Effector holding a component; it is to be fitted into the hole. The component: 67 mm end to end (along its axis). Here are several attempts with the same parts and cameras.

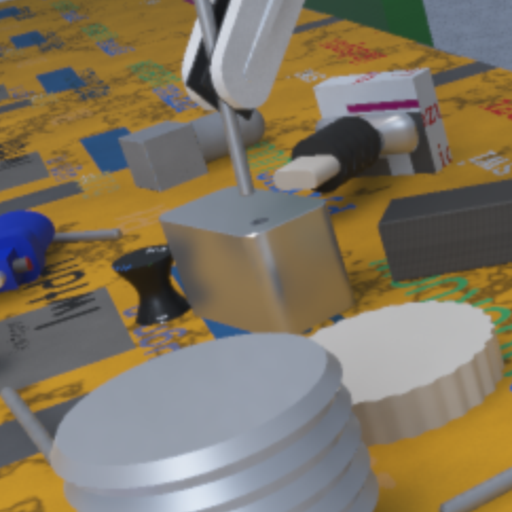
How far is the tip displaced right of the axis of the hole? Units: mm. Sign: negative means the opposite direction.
-1.0
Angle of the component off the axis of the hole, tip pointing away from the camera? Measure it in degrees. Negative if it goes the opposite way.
-8
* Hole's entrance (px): [259, 221]

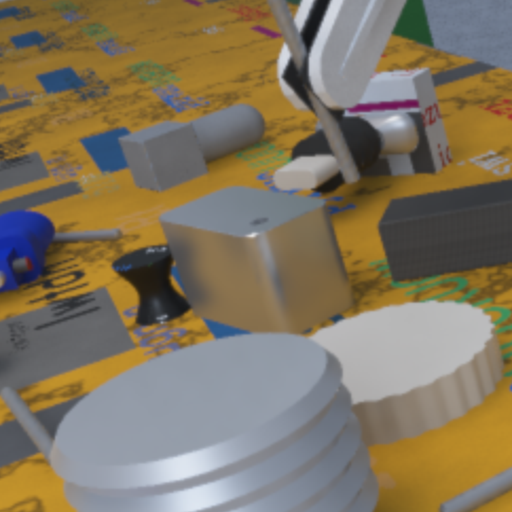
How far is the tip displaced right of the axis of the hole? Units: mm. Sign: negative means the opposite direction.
29.9
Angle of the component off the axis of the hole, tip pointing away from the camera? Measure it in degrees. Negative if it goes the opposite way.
8
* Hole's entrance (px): [259, 221]

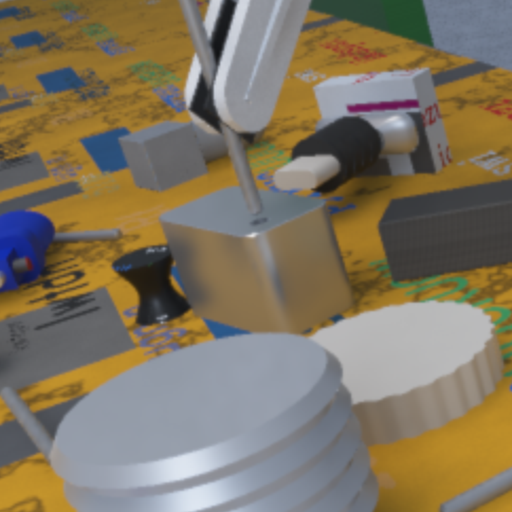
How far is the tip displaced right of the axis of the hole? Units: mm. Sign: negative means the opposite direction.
0.0
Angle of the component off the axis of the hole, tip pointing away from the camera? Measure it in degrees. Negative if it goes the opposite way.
0
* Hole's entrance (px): [259, 221]

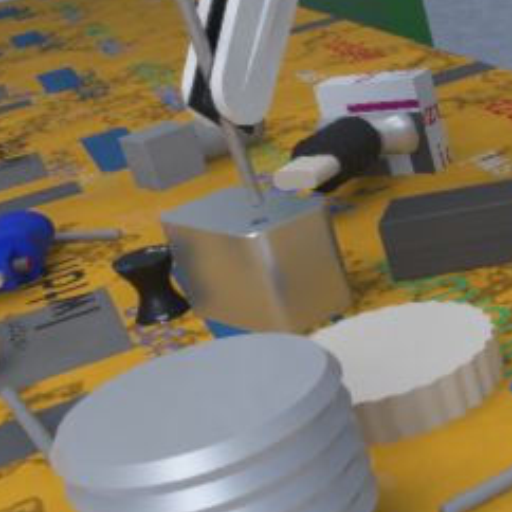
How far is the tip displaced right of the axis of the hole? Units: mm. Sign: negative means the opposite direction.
1.0
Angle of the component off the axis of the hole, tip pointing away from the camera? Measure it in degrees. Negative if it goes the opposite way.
3
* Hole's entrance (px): [259, 221]

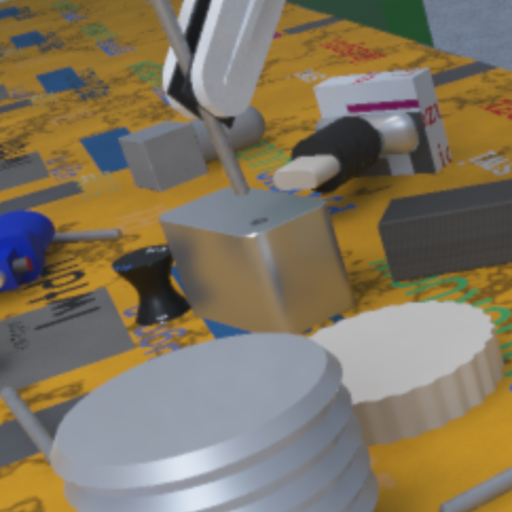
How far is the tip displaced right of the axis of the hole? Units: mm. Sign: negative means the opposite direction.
-2.1
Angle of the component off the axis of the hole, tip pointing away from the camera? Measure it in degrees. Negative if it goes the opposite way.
3
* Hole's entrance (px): [259, 221]
